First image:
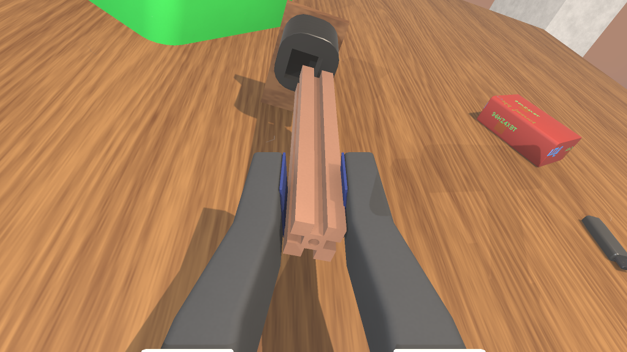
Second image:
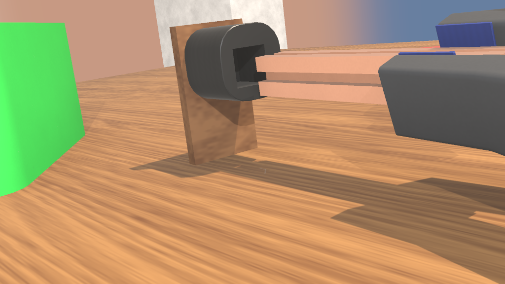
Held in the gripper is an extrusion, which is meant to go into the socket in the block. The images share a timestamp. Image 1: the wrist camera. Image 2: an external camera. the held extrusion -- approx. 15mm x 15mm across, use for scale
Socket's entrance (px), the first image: [303, 68]
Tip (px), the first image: [313, 83]
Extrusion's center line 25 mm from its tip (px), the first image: [313, 109]
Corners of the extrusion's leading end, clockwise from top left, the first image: [302, 65], [333, 73], [323, 100], [294, 92]
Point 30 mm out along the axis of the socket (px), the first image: [299, 97]
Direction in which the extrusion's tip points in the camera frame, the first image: [0.00, -0.65, 0.76]
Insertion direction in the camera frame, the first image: [0.03, -0.64, 0.77]
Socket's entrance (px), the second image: [250, 66]
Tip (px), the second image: [272, 73]
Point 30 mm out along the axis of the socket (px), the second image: [301, 65]
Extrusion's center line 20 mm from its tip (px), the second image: [307, 74]
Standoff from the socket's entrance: 0.45 cm
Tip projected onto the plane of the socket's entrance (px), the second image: [265, 73]
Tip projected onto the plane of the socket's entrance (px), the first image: [313, 79]
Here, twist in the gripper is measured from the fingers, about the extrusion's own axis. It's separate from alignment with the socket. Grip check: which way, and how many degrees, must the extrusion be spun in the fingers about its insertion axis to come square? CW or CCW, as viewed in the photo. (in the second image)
CCW 16°
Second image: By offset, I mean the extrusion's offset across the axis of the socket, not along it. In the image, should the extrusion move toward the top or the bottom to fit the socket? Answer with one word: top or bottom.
top
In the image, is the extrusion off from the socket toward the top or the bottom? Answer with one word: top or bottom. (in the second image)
bottom
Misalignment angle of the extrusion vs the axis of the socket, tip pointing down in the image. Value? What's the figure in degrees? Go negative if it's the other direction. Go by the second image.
-1
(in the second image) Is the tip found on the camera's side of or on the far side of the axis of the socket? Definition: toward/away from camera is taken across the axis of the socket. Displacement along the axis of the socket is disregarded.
Far side
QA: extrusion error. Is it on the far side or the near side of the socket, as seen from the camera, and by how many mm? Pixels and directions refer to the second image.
Far side, 7.2 mm
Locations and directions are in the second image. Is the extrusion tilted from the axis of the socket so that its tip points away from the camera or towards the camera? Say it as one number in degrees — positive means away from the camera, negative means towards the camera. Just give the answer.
-2
